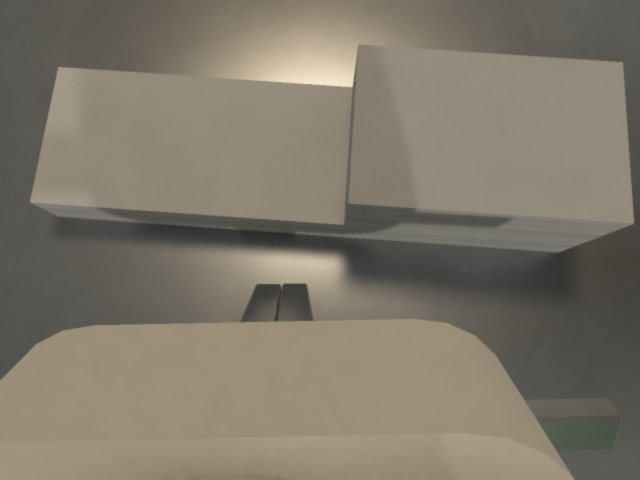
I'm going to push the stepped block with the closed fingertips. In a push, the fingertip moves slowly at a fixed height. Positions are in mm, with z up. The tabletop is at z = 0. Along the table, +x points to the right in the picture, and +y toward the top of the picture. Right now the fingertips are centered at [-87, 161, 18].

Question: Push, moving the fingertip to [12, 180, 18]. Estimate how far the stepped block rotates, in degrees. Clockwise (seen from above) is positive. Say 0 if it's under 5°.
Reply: 0
